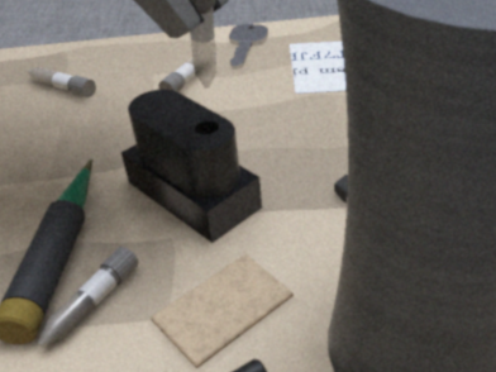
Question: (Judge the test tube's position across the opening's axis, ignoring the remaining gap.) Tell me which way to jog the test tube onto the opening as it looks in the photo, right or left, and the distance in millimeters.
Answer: Left, 2.2 millimeters

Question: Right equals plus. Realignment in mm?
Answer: -2.2 mm

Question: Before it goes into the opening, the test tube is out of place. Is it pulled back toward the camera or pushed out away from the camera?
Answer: Pulled back

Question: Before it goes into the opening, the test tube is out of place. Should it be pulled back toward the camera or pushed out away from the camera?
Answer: Pushed out

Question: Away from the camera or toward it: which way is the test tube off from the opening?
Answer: toward

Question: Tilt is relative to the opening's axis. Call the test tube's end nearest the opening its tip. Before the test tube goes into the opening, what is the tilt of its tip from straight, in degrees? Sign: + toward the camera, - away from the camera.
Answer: -7°

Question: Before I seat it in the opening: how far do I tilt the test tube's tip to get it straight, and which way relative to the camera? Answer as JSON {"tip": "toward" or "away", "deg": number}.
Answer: {"tip": "toward", "deg": 7}

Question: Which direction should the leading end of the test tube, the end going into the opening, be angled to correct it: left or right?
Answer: right

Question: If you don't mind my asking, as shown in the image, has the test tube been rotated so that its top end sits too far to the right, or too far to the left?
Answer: Its top end sits 2° too far to the right.

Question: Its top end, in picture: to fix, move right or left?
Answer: left
